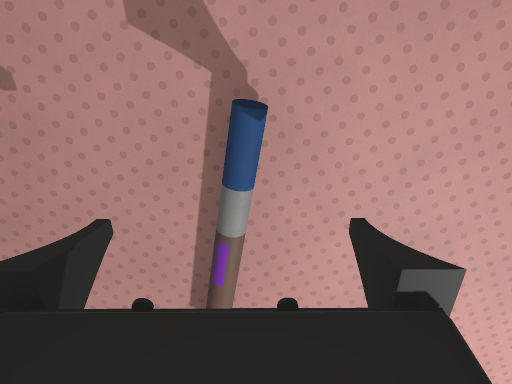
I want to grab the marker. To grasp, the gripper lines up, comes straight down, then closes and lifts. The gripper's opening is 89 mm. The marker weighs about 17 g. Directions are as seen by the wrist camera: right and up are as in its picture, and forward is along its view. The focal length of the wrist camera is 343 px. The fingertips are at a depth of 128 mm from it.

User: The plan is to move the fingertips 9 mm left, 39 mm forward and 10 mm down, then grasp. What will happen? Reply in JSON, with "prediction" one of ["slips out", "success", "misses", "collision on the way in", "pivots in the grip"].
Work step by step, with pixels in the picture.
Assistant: Open fingertips: (127, 239) and (309, 238)
Their height above the table: 23 mm
Way in: clear.
Between the pads: nothing. They close 7 mm short of it.
Answer: {"prediction": "misses"}

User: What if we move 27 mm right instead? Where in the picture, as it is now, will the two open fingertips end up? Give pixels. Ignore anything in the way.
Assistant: (183, 225) and (421, 224)

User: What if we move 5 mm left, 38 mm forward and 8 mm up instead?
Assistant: (134, 201) and (318, 200)
